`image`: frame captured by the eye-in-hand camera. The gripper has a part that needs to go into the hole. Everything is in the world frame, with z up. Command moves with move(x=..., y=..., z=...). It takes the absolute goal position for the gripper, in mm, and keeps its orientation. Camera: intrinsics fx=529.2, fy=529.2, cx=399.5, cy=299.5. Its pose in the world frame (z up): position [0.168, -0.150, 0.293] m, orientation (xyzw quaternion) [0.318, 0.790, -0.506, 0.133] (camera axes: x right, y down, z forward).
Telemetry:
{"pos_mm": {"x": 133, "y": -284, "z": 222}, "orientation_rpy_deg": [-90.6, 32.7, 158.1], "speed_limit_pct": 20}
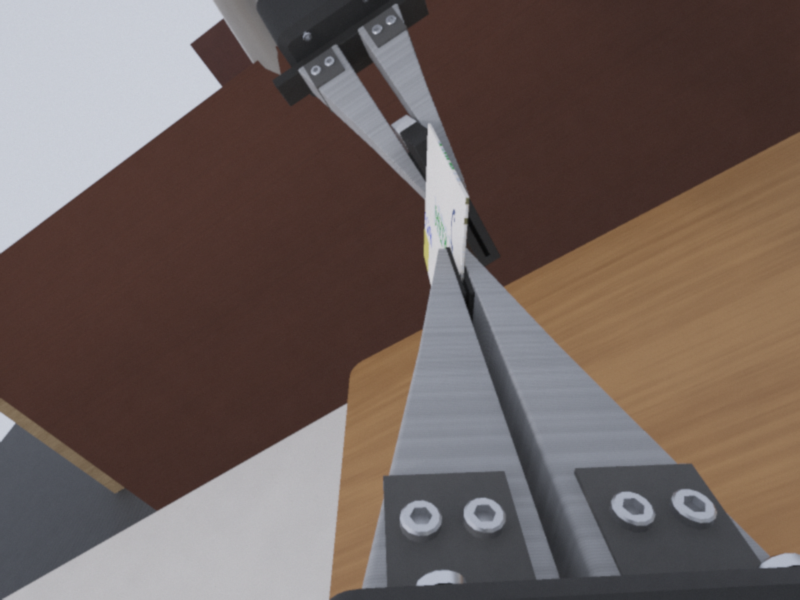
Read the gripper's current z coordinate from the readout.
222 mm
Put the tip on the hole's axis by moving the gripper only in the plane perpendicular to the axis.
move(x=124, y=-282, z=208)
